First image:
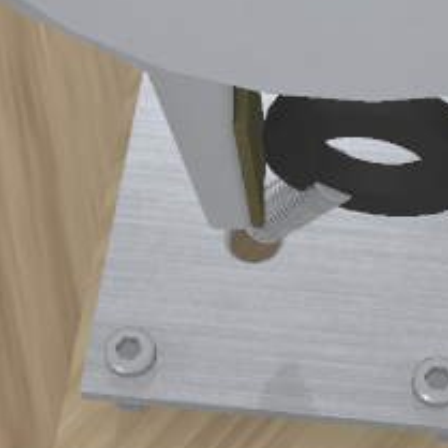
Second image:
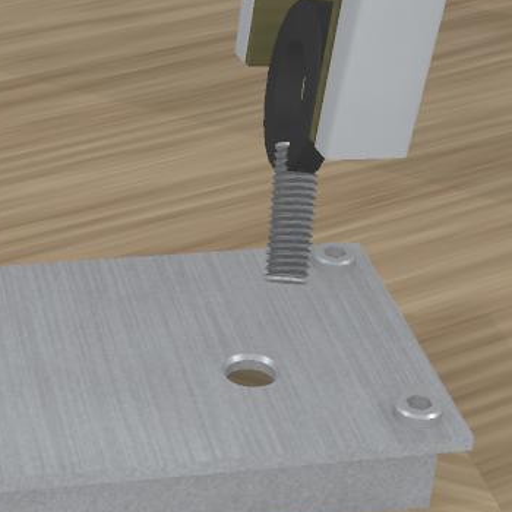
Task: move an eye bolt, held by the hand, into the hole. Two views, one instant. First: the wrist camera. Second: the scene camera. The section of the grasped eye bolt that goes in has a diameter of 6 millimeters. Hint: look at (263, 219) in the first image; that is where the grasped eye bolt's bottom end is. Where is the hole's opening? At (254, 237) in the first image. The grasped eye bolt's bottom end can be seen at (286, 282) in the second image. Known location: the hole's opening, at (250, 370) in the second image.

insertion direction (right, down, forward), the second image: [-0.04, 0.82, 0.57]

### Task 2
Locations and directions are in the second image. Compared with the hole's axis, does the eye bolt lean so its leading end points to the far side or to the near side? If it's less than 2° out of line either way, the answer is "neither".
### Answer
near side

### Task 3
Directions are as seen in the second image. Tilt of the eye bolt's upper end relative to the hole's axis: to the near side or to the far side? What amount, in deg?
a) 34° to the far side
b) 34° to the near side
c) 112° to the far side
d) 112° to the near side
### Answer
a
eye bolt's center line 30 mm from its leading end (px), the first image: (401, 133)

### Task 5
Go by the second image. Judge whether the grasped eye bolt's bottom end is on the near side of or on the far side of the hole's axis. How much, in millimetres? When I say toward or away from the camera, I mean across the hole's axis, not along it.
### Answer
far side, 4 mm

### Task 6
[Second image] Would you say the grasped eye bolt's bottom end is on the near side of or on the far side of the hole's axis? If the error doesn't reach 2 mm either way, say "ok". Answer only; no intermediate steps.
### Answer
far side
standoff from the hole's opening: 11 mm
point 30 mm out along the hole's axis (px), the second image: (268, 160)
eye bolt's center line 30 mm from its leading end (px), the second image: (306, 46)

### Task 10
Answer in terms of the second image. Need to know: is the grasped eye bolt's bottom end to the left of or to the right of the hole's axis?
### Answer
right
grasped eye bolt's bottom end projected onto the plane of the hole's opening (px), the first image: (270, 269)
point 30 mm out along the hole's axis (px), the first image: (228, 78)
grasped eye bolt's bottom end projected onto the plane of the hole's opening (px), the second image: (279, 355)

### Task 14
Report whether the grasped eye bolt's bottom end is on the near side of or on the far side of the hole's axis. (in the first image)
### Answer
near side

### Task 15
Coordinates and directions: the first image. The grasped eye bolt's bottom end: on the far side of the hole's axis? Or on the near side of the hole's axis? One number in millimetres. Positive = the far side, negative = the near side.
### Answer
-5
